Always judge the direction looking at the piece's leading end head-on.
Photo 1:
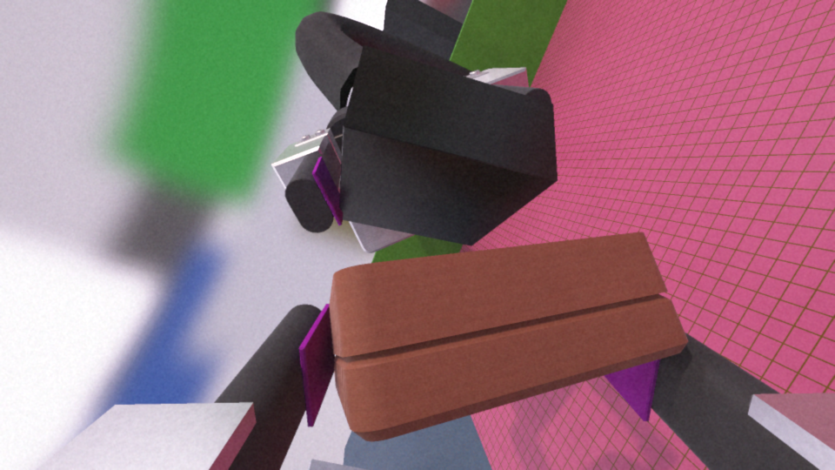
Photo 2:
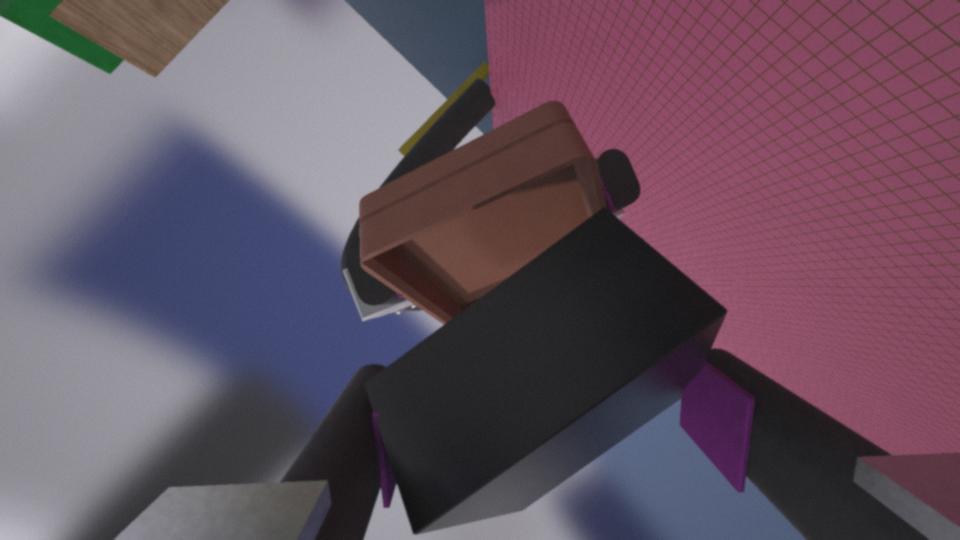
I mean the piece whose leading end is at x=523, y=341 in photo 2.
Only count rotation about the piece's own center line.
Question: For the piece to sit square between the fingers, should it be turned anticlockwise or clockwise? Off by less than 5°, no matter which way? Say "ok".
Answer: Anticlockwise
